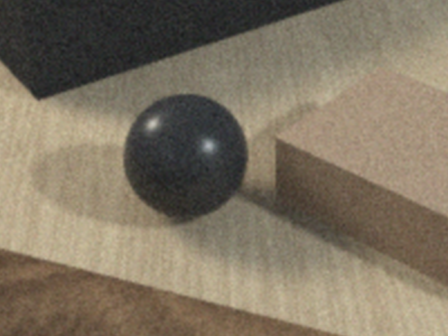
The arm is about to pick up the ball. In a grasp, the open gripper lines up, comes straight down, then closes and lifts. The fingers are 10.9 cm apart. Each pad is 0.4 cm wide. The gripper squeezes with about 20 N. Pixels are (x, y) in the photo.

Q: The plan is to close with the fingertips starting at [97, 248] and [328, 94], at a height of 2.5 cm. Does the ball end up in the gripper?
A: No.
